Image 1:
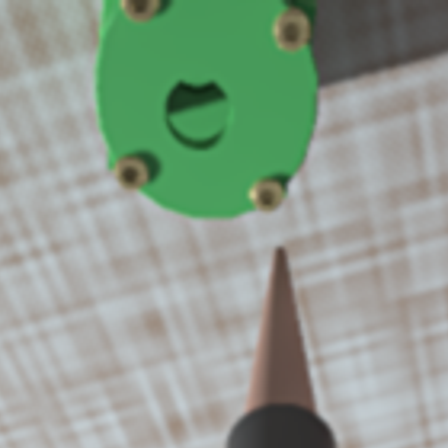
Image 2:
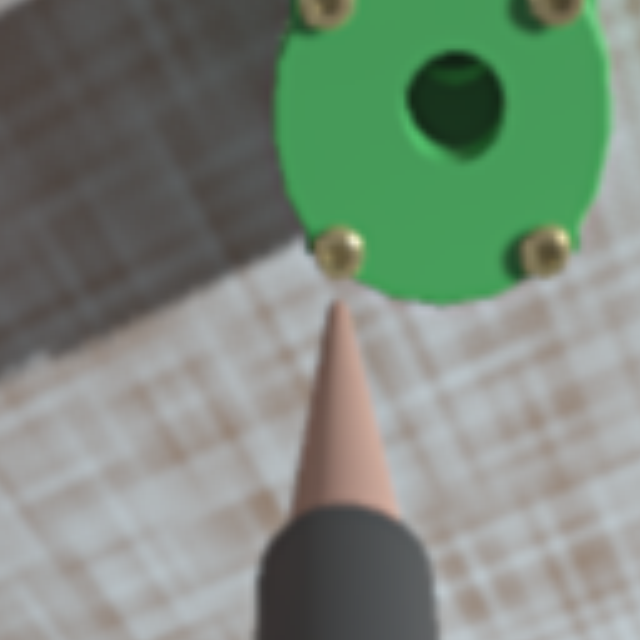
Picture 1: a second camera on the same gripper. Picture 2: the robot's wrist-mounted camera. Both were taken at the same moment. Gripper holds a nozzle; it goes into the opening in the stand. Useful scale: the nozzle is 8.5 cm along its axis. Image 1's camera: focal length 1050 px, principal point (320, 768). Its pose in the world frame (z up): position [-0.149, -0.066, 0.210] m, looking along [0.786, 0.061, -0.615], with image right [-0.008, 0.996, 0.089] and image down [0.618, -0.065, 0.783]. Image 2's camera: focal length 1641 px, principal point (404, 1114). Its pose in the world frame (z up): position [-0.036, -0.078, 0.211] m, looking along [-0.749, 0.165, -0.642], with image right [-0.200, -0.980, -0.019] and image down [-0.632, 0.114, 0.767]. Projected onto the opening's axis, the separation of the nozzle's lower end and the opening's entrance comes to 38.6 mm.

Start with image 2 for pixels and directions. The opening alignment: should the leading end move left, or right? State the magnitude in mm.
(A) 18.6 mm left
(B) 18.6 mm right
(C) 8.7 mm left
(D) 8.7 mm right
D
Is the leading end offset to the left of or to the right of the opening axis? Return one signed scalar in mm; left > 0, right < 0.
8.7
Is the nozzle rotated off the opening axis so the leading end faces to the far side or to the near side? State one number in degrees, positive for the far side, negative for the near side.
1
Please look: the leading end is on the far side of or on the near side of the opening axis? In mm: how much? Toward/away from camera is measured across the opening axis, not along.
Far side, 1.2 mm
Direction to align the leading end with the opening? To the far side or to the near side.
Near side
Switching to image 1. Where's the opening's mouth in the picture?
(198, 114)
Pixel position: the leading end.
(279, 253)
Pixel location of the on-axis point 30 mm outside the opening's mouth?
(202, 213)
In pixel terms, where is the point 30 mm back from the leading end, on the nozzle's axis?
(281, 401)
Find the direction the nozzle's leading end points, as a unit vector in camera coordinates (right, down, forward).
[-0.03, -0.79, 0.61]
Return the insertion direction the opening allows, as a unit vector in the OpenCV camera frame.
[-0.09, -0.78, 0.62]
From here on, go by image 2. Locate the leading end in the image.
(337, 310)
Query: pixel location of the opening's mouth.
(454, 108)
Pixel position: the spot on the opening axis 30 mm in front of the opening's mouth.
(454, 252)
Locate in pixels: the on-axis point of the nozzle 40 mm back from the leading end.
(345, 601)
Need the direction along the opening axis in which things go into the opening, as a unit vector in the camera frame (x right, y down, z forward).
[0.02, -0.77, 0.64]
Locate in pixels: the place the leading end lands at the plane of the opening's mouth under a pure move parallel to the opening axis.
(357, 117)
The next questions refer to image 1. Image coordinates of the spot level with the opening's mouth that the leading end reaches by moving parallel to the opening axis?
(261, 120)
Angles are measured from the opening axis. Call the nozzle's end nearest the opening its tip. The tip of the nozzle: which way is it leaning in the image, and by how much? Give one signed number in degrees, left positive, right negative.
-4°
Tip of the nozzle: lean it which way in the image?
Left
